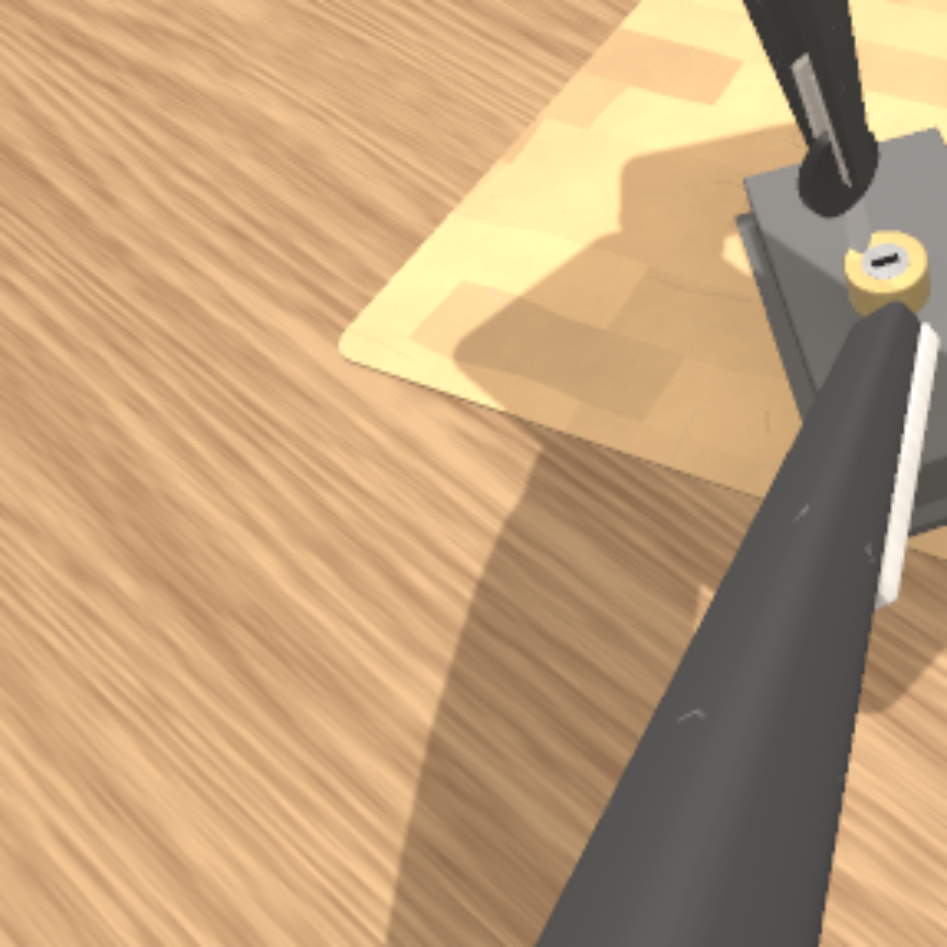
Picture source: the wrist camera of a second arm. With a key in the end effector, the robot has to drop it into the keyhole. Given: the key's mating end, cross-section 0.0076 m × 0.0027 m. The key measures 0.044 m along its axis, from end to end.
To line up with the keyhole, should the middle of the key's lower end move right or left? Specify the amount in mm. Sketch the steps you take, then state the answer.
Tip at (861, 250), keyhole at (885, 261)
Gap along the axis ≈ 7.1 mm
Pushed straight in, it lands at (864, 267)
Its miss has a component of 22.1 px left
Scale that way ≈ 3.56 px/mm
Offset = 22.1 / 3.56 = 6.2 mm
So: 6.2 mm right

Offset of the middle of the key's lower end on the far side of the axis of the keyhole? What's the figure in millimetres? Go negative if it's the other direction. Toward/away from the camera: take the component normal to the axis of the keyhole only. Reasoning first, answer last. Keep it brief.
Tip at (861, 250), keyhole at (885, 261)
Gap along the axis ≈ 7.1 mm
Pushed straight in, it lands at (864, 267)
Its miss has a component of 3.1 px toward the camera
Scale that way ≈ 2.65 px/mm
Offset = 3.1 / 2.65 = 1.2 mm
So: -1.2

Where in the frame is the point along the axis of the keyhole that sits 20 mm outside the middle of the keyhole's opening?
(877, 211)

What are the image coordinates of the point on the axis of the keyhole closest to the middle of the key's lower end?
(882, 244)

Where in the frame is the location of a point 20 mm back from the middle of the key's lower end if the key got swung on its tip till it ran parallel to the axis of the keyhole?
(852, 199)
